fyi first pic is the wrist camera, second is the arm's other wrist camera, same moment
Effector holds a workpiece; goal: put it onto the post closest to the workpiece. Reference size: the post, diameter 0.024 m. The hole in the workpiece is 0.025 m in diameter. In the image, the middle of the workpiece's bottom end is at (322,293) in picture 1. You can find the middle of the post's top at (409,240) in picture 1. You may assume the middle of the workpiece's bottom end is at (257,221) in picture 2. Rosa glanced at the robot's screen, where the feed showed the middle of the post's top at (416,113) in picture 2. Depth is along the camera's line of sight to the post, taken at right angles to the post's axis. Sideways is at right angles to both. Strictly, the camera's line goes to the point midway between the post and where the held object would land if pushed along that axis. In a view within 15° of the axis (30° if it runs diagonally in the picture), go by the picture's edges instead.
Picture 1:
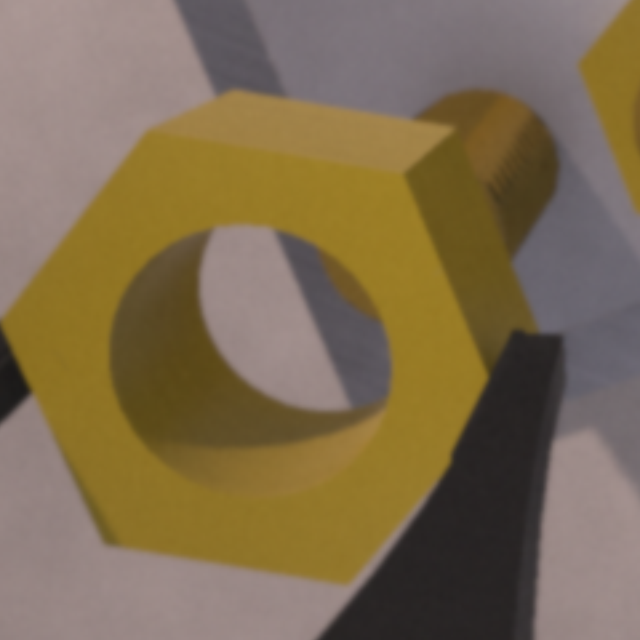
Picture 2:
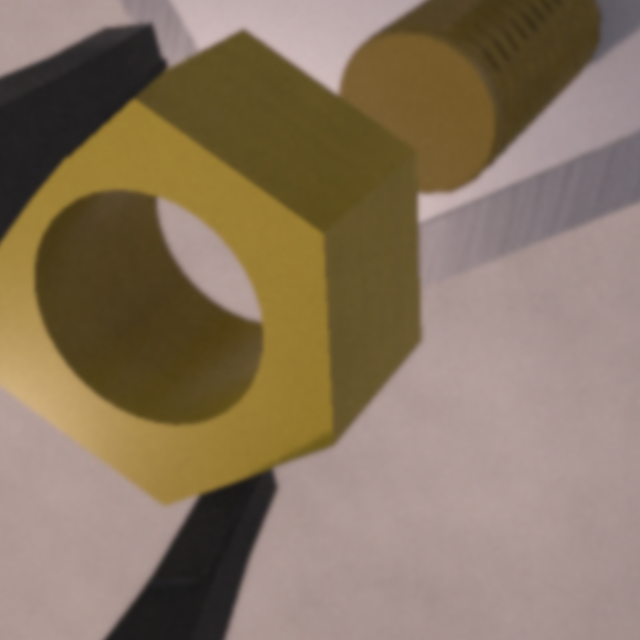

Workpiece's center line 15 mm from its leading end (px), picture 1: (271,343)
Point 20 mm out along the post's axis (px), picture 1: (362,289)
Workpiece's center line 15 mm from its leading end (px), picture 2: (178,284)
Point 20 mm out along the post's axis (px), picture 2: (344,173)
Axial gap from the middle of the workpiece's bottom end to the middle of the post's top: 33 mm
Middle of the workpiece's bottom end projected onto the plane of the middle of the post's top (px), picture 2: (390,115)
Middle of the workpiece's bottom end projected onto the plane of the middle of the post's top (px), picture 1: (407,211)
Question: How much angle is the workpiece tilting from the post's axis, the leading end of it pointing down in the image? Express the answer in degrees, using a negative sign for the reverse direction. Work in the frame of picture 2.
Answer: 0
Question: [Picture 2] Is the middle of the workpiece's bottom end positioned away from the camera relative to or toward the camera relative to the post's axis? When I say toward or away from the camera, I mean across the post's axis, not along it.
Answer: Away
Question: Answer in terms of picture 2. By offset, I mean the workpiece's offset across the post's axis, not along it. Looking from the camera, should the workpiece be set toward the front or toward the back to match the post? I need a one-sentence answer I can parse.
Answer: It should be set toward the front.
